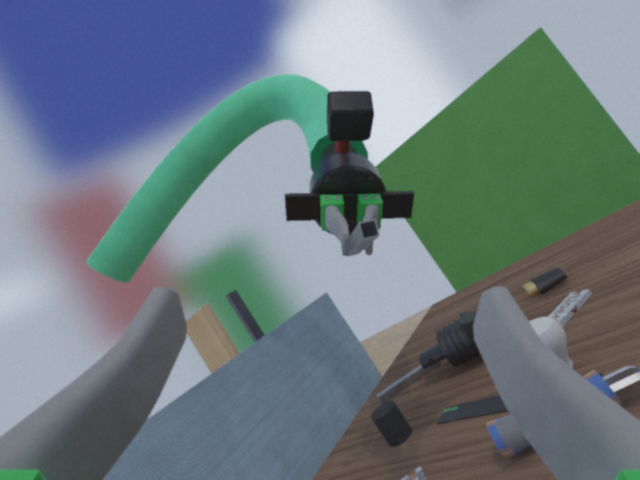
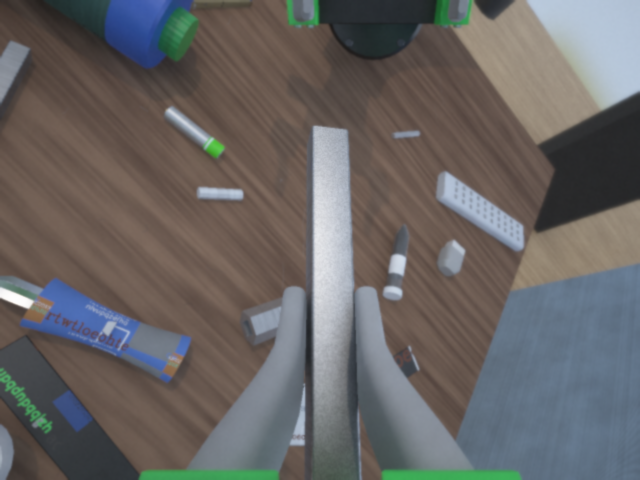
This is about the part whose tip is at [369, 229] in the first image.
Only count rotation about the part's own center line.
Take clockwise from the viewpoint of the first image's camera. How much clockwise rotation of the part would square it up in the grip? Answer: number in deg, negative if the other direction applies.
+12
